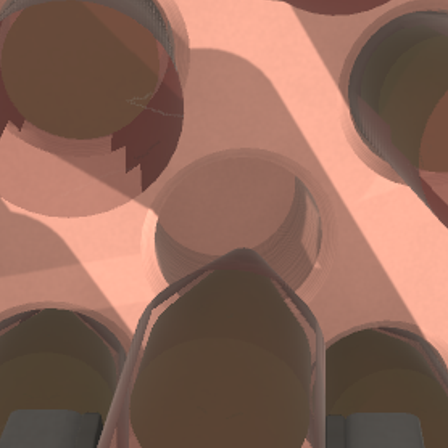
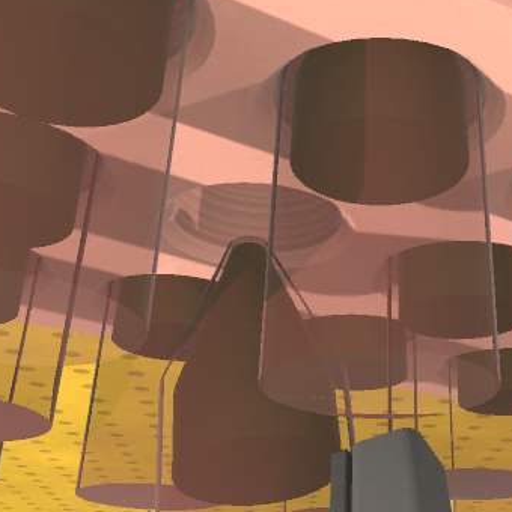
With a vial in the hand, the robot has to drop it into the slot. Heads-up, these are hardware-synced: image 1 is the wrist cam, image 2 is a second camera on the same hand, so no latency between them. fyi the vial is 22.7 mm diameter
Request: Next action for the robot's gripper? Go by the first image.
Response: Swing the vial's back end 13° right and 4° toward the camera, pivoting on its leading end. Shift the vial 0.6 mm right and 1.8 mm toward the camera. Then guide it straight in.
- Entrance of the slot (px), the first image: x=241, y=242
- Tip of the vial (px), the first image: x=243, y=265
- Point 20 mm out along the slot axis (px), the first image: x=260, y=304
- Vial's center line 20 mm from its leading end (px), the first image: x=229, y=352
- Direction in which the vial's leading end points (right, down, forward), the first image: [0.01, -0.31, 0.95]
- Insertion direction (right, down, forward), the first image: [-0.19, -0.19, 0.96]
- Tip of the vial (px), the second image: x=248, y=248
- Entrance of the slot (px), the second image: x=256, y=230
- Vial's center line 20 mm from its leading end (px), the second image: x=254, y=381
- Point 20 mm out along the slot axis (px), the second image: x=245, y=370
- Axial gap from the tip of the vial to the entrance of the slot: 3.6 mm
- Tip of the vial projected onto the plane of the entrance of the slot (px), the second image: x=250, y=224
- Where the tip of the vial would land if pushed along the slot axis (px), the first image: x=240, y=255
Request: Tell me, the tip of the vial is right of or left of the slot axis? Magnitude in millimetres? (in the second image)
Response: 0.9 mm left
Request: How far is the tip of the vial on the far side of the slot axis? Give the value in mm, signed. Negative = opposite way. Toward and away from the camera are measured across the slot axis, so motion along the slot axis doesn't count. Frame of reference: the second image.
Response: -1.7
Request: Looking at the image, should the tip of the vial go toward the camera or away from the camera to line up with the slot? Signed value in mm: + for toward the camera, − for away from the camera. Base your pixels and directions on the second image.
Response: -1.7
